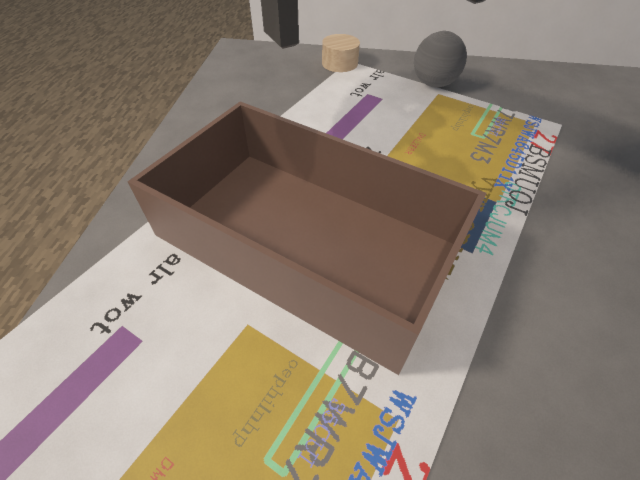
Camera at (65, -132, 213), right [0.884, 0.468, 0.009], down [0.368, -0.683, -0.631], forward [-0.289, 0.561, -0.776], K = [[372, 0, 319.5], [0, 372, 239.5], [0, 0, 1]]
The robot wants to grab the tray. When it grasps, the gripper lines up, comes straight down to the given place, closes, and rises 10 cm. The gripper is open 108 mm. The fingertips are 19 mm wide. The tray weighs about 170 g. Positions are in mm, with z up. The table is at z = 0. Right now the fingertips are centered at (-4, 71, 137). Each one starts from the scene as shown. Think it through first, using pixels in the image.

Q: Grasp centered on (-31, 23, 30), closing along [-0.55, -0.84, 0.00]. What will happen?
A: Open fingertips: (225, 231) and (365, 177)
Their height above the table: 30 mm
Way in: a finger hits the tray at (379, 157).
Answer: A finger hits the tray on the way in.

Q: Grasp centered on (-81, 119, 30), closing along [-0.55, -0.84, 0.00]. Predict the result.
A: Open fingertips: (247, 132) and (356, 99)
Their height above the table: 30 mm
Way in: a finger hits the tray at (236, 104).
Answer: A finger hits the tray on the way in.
